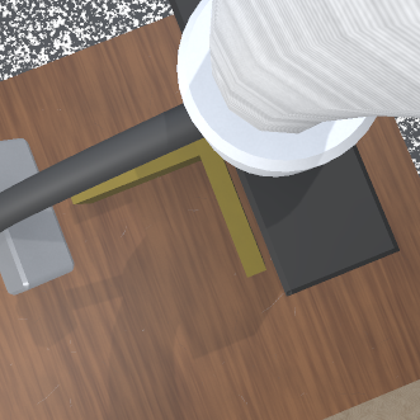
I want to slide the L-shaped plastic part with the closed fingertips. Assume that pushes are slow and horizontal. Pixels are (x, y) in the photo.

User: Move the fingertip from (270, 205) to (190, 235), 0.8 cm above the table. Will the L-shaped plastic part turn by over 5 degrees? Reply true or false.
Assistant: true

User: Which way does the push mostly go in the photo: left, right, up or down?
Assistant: left
